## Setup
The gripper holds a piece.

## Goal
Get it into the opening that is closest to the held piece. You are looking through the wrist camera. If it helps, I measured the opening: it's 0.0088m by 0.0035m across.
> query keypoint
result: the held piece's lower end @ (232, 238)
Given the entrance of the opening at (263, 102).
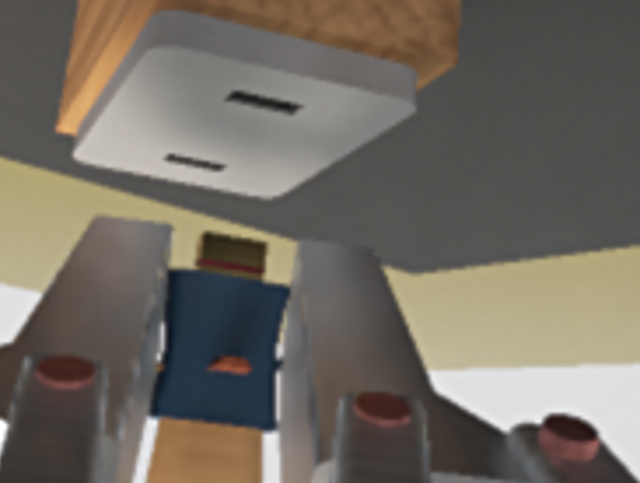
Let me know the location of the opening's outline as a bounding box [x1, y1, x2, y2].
[227, 91, 300, 113]

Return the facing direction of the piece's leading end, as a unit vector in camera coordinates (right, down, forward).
[0.10, -0.94, 0.33]

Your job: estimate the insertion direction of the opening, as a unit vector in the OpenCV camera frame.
[0.10, -0.94, 0.33]

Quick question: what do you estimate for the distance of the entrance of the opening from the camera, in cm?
14.0 cm

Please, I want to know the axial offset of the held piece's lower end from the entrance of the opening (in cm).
1.8 cm

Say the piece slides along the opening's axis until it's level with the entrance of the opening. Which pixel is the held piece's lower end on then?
(249, 98)

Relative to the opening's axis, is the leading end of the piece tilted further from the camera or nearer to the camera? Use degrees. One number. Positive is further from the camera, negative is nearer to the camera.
0
